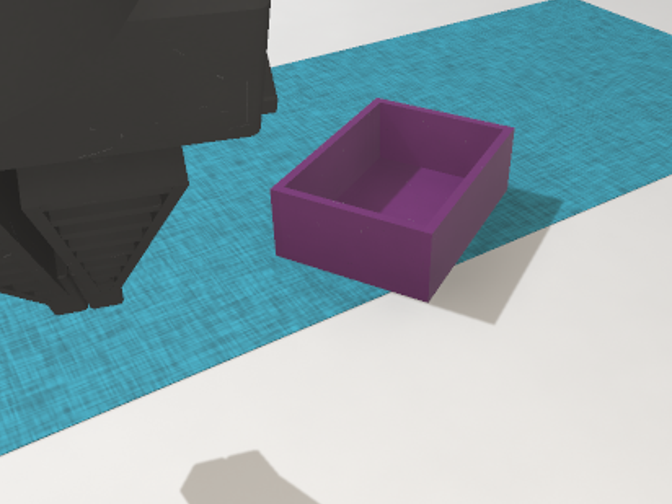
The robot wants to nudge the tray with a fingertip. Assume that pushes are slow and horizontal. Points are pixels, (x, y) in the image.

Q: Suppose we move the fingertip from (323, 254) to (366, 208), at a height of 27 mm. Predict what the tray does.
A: It slides along with almost no turn.
